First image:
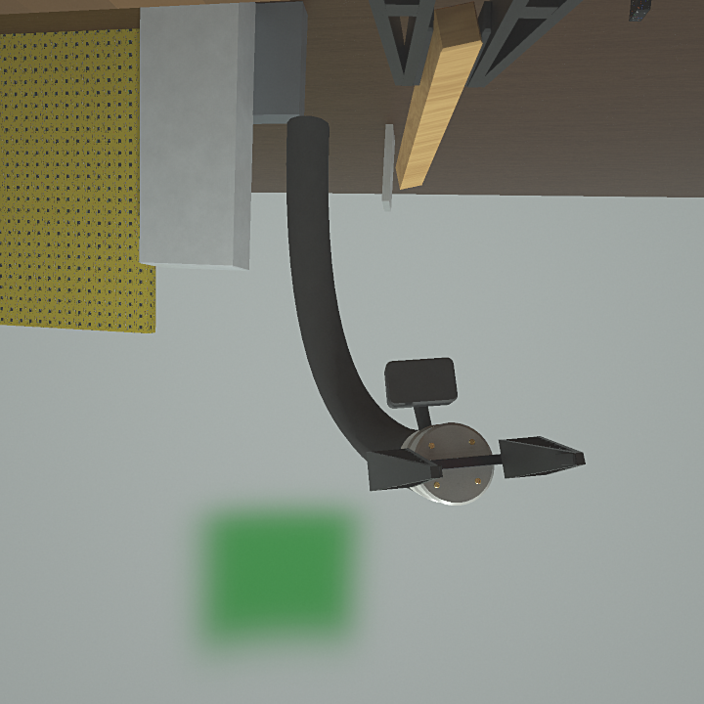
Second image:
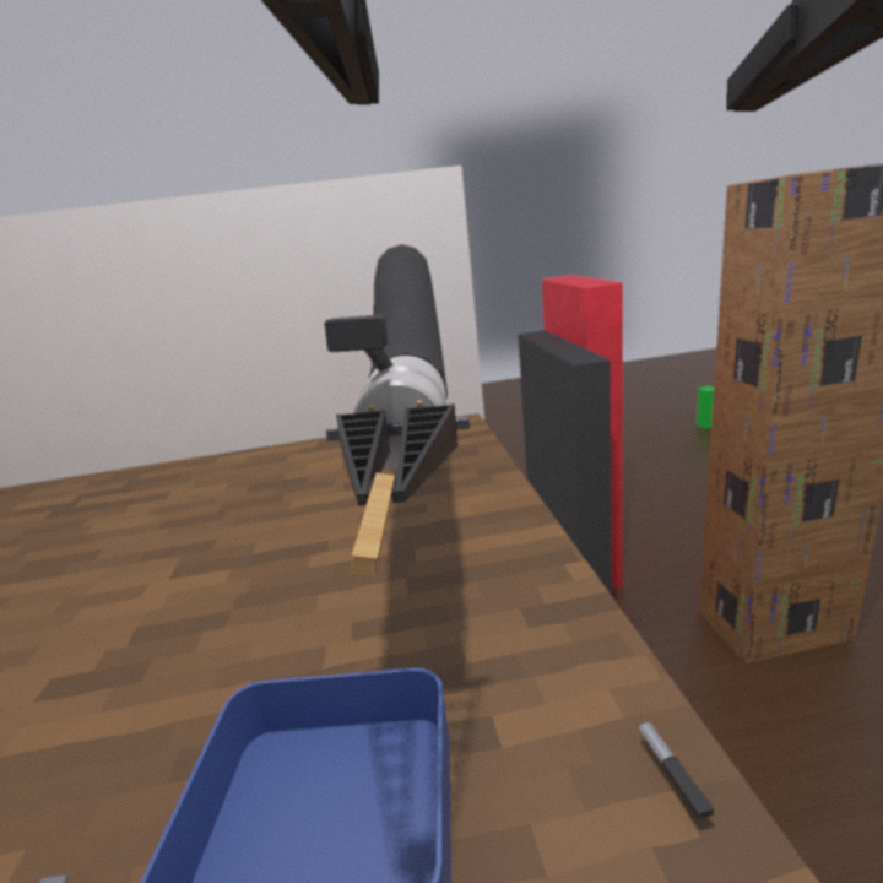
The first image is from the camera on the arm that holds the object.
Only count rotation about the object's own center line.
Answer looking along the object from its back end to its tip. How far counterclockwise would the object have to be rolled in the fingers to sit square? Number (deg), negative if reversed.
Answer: -13
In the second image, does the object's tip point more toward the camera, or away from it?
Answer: Toward
